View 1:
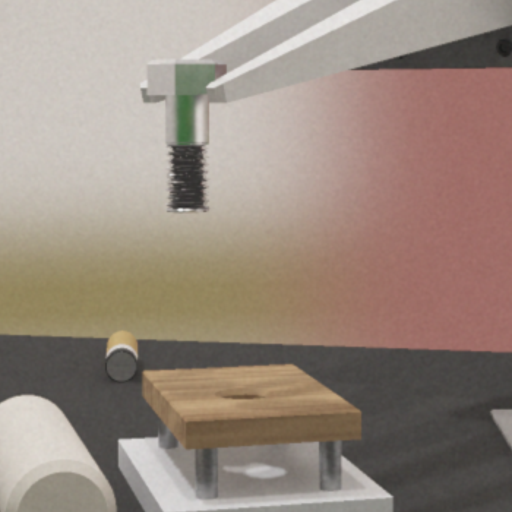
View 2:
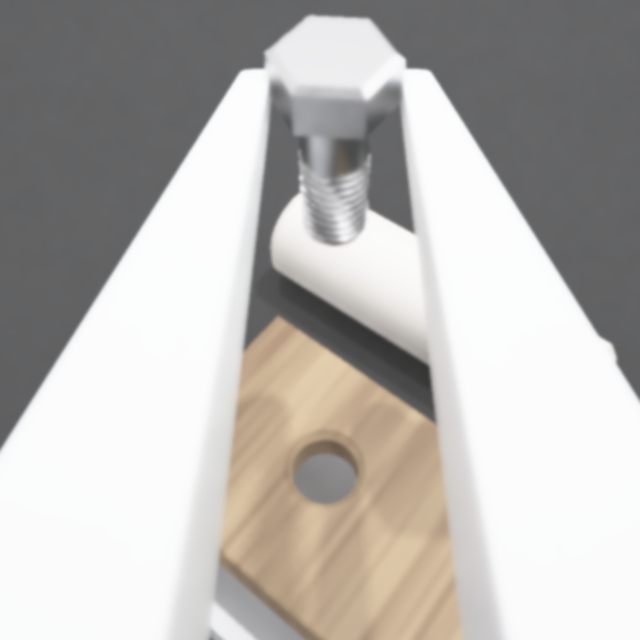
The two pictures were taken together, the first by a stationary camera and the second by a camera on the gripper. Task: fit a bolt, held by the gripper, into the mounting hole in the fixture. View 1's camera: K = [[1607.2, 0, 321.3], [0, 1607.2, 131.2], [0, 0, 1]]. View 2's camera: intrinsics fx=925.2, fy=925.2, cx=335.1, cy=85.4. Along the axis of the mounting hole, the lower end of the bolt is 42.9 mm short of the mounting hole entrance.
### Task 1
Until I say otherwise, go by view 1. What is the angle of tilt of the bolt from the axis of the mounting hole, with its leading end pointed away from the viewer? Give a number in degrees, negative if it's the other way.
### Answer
0.0

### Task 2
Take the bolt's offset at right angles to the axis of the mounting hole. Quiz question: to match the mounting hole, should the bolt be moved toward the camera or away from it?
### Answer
Away from it

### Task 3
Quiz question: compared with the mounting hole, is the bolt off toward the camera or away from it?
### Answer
Toward it

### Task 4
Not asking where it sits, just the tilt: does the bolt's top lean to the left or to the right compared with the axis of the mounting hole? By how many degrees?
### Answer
0.0 degrees
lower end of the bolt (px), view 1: [187, 211]
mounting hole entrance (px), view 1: [243, 393]
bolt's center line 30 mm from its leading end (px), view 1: [187, 75]
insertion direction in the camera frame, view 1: [0.00, 1.00, 0.02]
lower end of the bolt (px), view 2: [334, 222]
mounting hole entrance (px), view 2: [324, 467]
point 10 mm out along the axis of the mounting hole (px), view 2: [324, 438]
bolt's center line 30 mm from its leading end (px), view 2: [334, 71]
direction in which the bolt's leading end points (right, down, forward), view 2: [0.00, 0.75, 0.67]
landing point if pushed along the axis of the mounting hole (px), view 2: [334, 375]
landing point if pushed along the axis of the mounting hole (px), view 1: [188, 404]

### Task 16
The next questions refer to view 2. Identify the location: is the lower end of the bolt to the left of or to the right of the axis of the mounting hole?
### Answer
right
